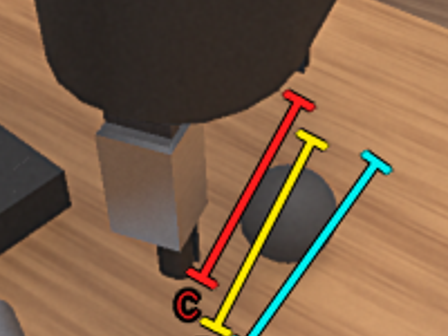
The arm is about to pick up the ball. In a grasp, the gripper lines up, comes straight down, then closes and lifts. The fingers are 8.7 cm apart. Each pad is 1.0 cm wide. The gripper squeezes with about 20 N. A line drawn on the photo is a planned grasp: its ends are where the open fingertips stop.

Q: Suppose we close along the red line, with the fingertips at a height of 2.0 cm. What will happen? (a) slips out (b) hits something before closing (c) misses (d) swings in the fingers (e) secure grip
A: a
